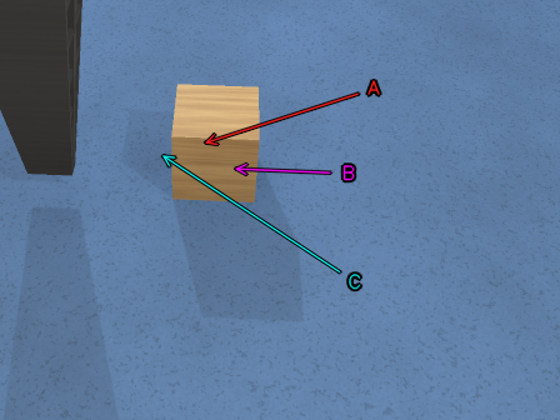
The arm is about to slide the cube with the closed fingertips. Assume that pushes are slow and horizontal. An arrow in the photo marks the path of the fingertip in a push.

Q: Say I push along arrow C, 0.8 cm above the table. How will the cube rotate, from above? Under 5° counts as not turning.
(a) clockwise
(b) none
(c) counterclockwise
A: a
